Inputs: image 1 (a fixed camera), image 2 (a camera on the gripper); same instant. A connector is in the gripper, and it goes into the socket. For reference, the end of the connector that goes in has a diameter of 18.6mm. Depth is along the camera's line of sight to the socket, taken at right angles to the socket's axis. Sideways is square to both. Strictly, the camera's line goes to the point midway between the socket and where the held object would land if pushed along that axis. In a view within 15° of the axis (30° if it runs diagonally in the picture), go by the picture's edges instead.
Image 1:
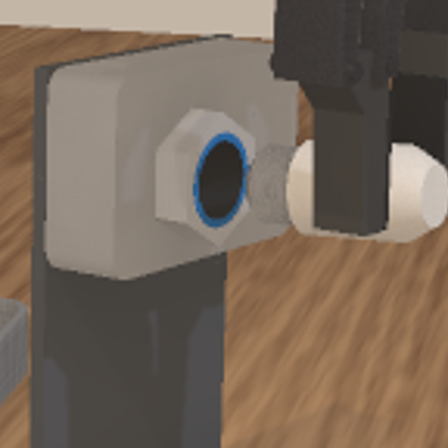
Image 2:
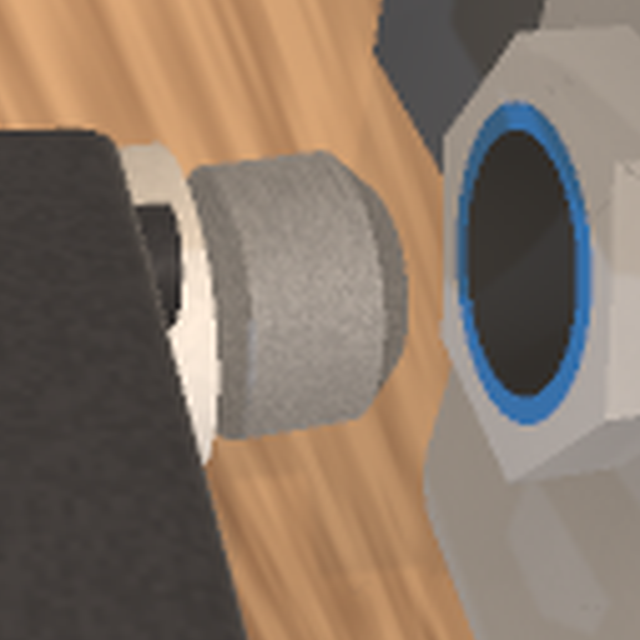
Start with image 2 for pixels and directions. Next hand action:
Tilt the connector's back end 5° up in the image, pivoting on its tip. Move the connector 1.0 mm farther from the camera. Then guide it straight in.
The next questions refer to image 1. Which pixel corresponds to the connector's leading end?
(259, 183)
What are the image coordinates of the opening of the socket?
(221, 180)
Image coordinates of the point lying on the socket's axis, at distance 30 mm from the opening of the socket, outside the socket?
(327, 197)
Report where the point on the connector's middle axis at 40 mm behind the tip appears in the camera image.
(409, 193)
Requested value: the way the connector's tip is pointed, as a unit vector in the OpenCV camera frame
[-0.84, -0.09, 0.53]
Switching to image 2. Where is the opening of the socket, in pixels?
(518, 263)
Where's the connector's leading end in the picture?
(372, 279)
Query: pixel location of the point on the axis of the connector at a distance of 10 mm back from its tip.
(230, 301)
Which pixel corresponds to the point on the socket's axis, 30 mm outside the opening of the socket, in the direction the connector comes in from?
(97, 293)
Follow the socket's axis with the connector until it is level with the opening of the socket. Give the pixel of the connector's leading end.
(523, 265)
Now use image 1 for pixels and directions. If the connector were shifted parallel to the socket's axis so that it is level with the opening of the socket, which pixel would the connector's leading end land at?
(220, 177)
